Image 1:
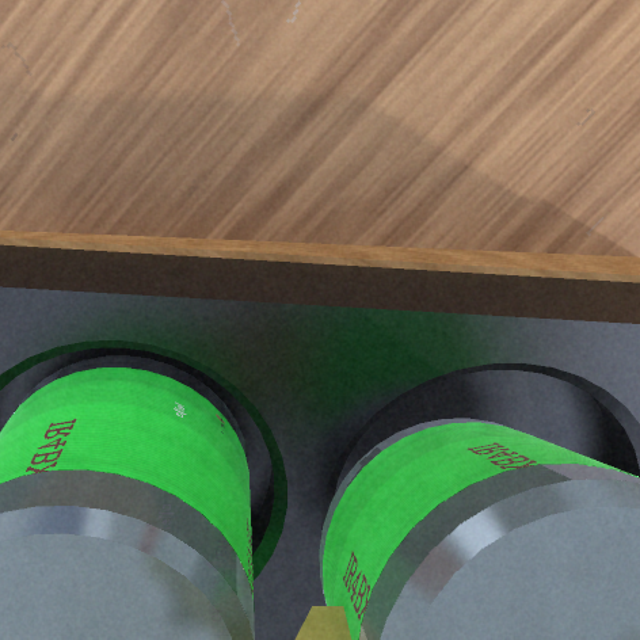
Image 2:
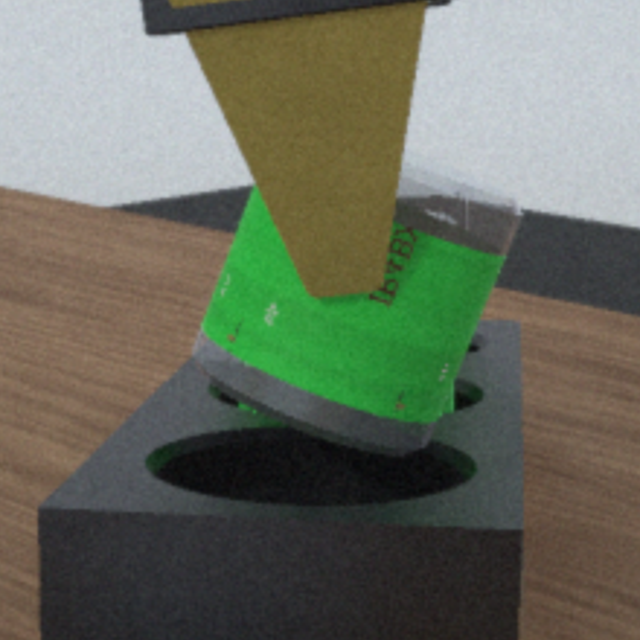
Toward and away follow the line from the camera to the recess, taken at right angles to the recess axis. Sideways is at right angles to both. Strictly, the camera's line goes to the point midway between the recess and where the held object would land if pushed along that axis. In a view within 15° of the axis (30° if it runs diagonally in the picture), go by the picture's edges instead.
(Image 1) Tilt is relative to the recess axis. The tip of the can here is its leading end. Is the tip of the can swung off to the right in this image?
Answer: No.
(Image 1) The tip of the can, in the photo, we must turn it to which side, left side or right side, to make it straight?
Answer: right
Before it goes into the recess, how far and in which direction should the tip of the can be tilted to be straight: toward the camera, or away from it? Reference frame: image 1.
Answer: 18° toward the camera
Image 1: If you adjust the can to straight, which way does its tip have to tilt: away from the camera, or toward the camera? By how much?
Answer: Toward the camera, 18 degrees
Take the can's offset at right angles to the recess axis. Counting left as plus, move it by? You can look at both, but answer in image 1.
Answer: -7.2 mm
